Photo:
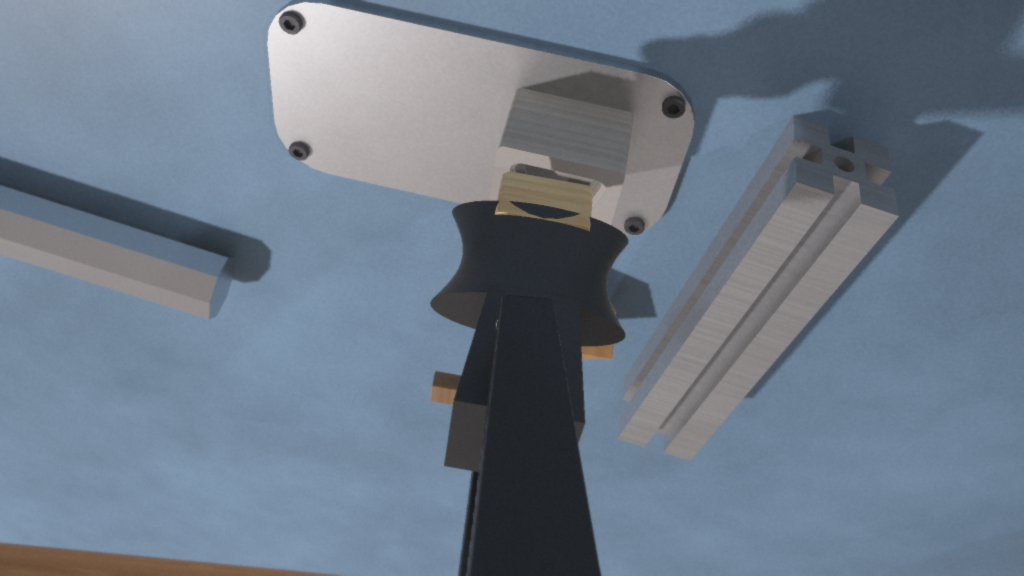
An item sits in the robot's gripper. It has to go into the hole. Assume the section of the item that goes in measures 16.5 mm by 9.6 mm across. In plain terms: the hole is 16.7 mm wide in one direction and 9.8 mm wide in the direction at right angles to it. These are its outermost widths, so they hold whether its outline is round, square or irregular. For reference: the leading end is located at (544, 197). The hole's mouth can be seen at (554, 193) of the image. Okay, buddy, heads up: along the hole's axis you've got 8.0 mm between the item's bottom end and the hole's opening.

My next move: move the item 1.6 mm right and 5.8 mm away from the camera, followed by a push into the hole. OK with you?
No. Tilt the item's rear end 4 degrees left, pivoting on its leading end. Then make that move, and push it straight in.
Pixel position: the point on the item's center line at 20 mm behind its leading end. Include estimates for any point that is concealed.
(533, 276)
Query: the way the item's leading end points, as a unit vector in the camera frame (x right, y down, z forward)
[0.11, -0.72, 0.68]
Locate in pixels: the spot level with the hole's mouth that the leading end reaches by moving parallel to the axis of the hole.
(551, 169)
